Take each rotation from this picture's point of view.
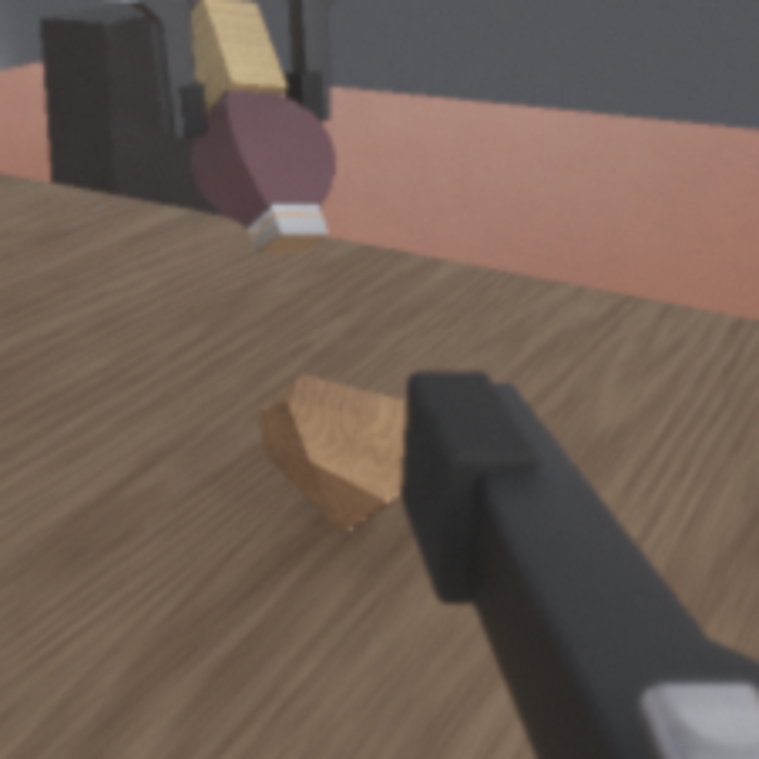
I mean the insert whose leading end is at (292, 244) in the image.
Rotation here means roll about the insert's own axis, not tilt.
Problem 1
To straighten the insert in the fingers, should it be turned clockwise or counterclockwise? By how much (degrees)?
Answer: 17° counterclockwise
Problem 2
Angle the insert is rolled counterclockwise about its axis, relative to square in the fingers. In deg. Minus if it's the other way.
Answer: -17
